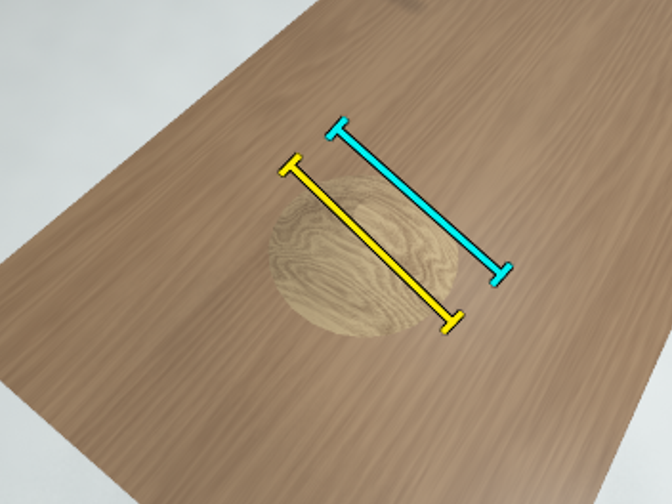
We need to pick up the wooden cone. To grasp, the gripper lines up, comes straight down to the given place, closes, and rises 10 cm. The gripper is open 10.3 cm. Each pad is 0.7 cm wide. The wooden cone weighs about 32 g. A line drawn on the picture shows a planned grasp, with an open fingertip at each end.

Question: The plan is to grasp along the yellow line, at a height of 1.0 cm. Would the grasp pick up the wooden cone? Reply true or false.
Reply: false
